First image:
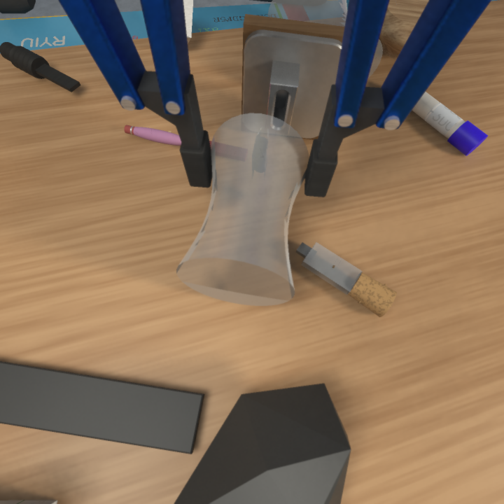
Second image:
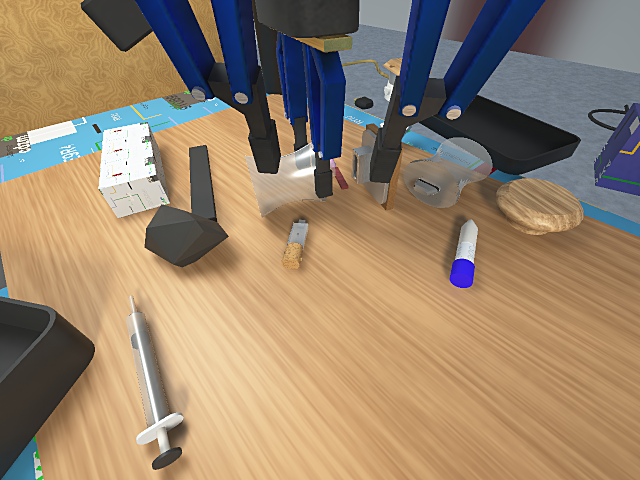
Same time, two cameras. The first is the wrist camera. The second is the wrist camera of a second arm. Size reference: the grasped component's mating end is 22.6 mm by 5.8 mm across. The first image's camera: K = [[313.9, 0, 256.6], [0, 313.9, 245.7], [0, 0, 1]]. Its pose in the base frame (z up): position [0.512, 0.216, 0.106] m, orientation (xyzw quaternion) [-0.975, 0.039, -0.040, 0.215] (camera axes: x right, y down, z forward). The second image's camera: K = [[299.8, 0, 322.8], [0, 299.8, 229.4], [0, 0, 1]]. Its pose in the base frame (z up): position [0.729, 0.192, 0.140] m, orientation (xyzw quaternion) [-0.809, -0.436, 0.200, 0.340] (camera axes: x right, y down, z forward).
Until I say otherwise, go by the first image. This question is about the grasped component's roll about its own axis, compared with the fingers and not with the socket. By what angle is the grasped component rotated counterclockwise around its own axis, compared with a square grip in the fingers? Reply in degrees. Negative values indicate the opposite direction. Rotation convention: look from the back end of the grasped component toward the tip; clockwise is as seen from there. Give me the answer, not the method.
0

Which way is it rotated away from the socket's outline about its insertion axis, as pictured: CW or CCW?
CCW

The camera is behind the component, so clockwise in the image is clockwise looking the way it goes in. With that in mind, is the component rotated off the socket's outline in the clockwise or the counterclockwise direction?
It's rotated off in the counterclockwise direction.

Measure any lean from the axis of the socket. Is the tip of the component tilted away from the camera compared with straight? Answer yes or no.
no

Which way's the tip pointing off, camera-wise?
Toward the camera.

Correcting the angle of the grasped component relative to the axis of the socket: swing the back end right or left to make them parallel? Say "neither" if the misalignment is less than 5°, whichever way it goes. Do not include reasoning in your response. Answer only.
neither

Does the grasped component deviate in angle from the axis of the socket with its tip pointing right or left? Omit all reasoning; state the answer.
right
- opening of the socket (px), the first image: [280, 111]
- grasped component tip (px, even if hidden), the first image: [264, 137]
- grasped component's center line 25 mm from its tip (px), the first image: [256, 180]
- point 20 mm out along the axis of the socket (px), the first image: [277, 141]
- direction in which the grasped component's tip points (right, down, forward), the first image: [0.16, -0.90, 0.40]
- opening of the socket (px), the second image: [354, 166]
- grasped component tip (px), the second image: [334, 168]
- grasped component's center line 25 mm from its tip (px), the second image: [308, 174]
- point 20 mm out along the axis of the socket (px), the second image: [334, 171]
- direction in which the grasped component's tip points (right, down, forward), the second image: [0.95, -0.26, 0.19]
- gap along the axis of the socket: 17 mm
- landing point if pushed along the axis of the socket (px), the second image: [351, 164]
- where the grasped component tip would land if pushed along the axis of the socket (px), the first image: [267, 111]
